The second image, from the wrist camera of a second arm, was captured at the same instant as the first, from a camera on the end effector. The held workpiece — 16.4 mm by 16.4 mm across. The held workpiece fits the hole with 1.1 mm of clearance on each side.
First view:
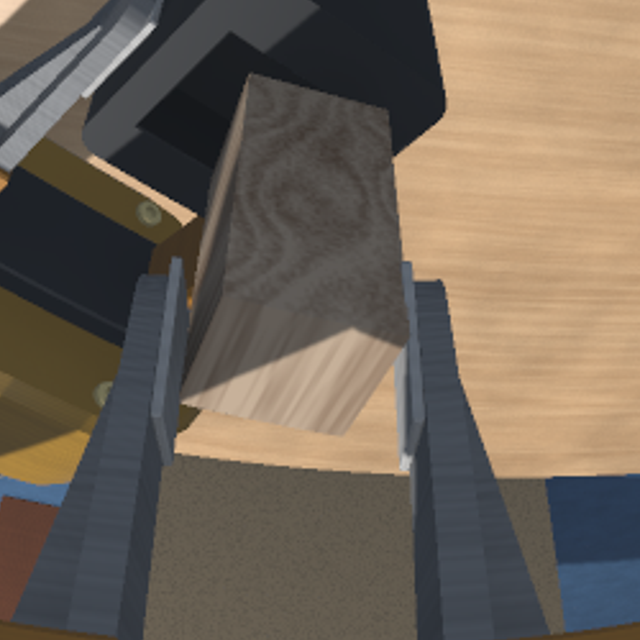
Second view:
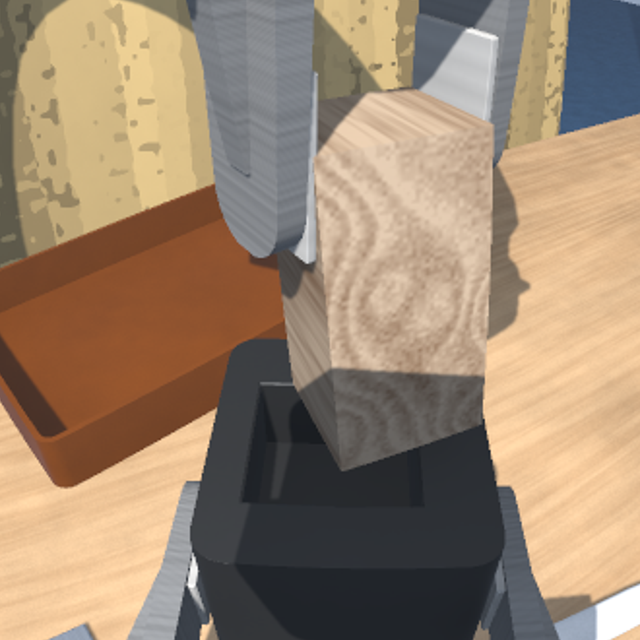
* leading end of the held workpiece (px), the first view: (297, 146)
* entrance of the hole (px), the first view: (245, 121)
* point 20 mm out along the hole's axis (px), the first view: (233, 250)
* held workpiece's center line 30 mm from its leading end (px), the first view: (289, 343)
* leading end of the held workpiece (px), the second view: (383, 404)
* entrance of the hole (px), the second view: (334, 440)
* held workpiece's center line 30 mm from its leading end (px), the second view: (371, 153)
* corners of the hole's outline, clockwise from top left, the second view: (261, 383), (411, 386), (421, 504), (241, 500)
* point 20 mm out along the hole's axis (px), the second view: (333, 297)
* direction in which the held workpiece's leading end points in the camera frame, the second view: [0.07, 0.91, 0.40]
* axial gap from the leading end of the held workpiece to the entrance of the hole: 3 mm
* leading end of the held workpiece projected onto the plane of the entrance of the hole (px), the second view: (382, 421)
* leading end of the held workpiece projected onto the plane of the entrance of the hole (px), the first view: (297, 129)

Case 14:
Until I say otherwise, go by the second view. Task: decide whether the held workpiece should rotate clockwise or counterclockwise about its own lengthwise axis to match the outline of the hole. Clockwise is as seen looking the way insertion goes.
clockwise

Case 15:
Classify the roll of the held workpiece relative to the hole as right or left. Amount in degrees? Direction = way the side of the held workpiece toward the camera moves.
right, 22 deg

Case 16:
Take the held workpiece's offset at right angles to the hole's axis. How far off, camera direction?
3 mm too far from the camera.

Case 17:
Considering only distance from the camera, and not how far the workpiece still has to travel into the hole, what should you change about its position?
Move it closer to the camera

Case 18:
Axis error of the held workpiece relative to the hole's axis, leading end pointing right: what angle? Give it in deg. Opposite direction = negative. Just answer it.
+4

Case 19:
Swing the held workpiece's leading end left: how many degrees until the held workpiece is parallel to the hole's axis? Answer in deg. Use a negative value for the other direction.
+4

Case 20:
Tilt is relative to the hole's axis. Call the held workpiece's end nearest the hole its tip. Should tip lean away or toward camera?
away

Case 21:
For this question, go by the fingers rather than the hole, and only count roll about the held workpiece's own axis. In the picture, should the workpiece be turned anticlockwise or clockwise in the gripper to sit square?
anticlockwise

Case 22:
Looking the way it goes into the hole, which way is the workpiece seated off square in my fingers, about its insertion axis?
Clockwise

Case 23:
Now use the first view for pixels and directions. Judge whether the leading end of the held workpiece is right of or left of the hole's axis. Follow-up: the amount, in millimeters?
right, 6 mm

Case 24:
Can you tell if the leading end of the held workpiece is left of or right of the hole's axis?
right
